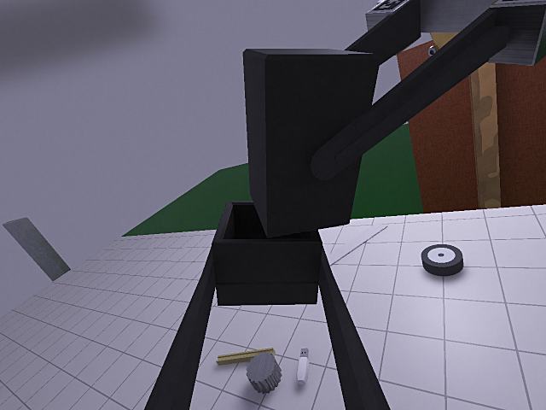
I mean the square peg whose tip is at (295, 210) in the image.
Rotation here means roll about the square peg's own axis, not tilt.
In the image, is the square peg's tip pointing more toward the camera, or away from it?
Away

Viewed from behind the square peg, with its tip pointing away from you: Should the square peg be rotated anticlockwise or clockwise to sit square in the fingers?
Anticlockwise

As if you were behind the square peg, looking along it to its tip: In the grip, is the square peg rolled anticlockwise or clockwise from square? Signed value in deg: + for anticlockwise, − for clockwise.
-15

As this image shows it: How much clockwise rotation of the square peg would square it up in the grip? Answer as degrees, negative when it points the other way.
-15
